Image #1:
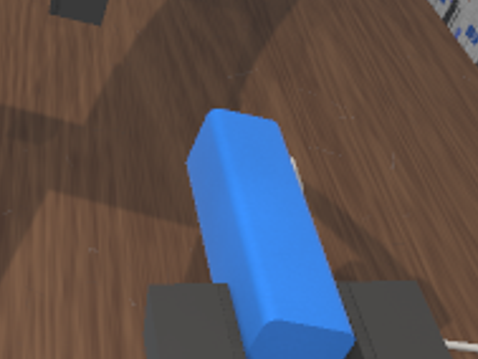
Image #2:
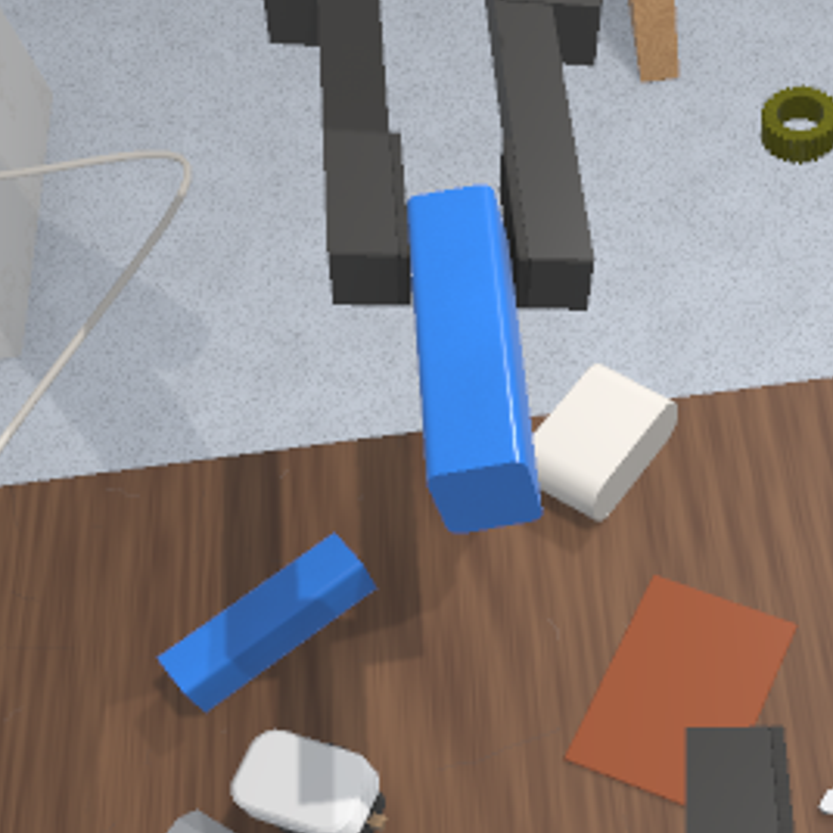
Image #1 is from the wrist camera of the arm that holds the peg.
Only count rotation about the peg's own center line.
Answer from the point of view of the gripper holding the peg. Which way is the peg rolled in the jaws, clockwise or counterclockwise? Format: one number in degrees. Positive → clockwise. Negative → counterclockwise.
+15
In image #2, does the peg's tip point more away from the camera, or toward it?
toward
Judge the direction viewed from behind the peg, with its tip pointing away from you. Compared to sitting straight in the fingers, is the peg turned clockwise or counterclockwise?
clockwise
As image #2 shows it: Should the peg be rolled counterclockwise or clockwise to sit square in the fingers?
clockwise
